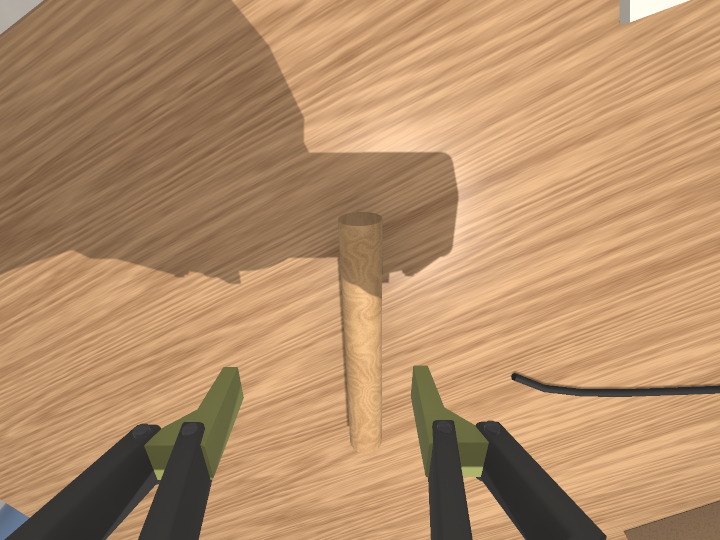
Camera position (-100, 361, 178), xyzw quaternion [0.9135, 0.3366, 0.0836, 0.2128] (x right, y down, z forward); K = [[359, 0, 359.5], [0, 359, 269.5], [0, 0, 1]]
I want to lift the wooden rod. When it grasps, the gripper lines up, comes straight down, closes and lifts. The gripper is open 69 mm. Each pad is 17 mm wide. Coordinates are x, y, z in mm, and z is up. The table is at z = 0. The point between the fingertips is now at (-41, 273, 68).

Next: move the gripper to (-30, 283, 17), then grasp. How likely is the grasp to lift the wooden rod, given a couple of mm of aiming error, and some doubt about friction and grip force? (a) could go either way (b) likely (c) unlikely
a

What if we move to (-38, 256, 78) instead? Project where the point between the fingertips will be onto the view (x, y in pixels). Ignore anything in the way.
(304, 428)
